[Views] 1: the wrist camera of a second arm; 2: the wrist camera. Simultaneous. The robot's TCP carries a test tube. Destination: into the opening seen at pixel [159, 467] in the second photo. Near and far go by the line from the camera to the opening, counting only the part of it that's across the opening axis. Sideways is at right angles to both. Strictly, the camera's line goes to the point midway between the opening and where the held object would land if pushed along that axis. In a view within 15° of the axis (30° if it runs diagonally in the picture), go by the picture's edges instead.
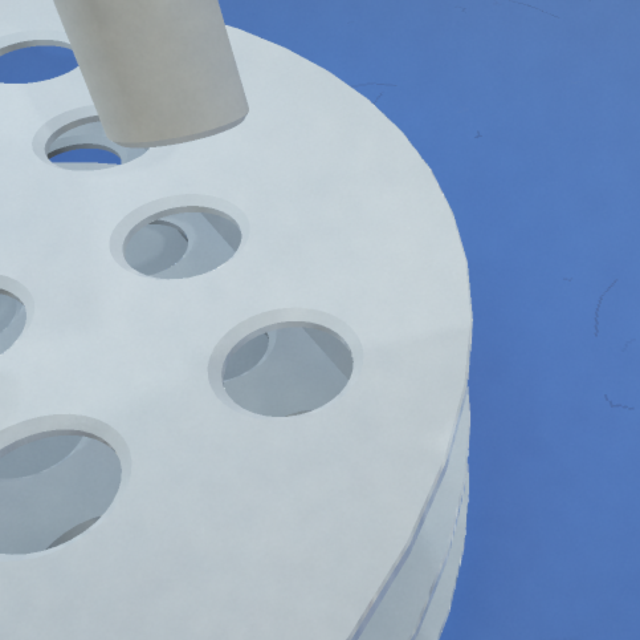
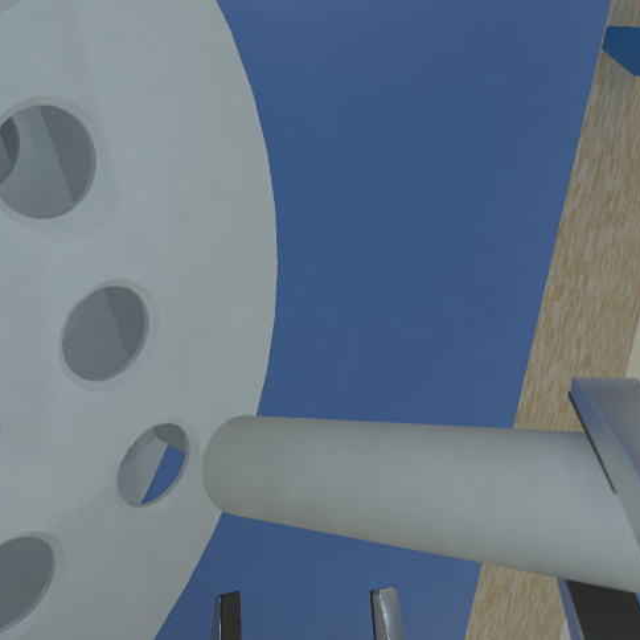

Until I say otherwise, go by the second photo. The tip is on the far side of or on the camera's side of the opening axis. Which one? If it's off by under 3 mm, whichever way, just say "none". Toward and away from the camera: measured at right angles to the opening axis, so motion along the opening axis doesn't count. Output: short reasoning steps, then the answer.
The second photo: tip at (239, 464), opening at (159, 467)
The first photo: tip at (182, 129), opening at (286, 360)
Let g be the gap along the axis, d the offset away from the second photo's camera, and s the offset downward in the second photo
s ≈ -8.6 mm
In the second photo it looks 12.9 mm out along the axis: 0.74 g + 0.67 d + 0.02 s = 12.9
In the first photo it looks 34.5 mm out along the axis: 0.69 g - 0.48 d - 0.55 s = 34.5
Solving: g = 32.1 mm, d = -15.9 mm
=> camera's side
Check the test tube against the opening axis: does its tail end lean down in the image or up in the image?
up
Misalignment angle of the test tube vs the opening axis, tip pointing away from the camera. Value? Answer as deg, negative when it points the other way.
+16
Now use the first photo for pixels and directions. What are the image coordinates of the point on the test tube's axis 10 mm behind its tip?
(156, 52)
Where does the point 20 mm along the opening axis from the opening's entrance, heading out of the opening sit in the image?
(263, 265)
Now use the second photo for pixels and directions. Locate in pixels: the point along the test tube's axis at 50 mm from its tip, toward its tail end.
(444, 488)
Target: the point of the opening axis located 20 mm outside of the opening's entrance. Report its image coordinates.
(217, 501)
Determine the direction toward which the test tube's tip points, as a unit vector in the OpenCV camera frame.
[-0.75, 0.09, 0.66]
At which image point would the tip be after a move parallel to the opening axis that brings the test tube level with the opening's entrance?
(137, 410)
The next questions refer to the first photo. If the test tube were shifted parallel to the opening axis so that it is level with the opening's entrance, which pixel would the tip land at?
(232, 297)
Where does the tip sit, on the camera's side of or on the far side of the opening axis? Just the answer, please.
far side
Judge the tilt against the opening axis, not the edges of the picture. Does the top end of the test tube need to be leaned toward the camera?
Yes
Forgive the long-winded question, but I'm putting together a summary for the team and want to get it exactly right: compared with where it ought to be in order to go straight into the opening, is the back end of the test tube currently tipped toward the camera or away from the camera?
Away
